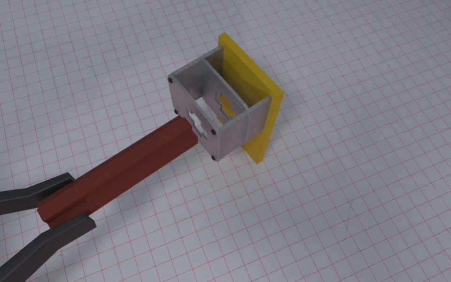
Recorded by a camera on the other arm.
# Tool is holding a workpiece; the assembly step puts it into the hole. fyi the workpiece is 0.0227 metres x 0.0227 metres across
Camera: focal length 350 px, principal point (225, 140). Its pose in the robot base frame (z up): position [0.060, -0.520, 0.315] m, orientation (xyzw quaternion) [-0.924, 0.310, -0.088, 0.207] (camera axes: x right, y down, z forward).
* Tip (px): (189, 128)
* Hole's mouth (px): (196, 124)
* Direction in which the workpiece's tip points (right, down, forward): [0.79, -0.54, 0.29]
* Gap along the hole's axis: 6.6 mm
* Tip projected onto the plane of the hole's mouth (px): (196, 124)
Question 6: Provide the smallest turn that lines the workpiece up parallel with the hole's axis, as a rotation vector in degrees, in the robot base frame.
[0, 0, 0]
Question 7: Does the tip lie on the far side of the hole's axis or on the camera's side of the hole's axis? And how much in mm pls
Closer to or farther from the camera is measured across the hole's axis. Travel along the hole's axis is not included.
Can't tell exactly from this view: somewhere between 11.0 mm to the camera's side and 2.0 mm to the far side. A closer look or another angle would help.
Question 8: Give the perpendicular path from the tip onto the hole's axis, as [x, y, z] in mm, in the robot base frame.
[0.0, 0.5, -0.8]
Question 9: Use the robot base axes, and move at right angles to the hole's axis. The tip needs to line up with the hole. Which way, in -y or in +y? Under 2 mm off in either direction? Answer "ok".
ok
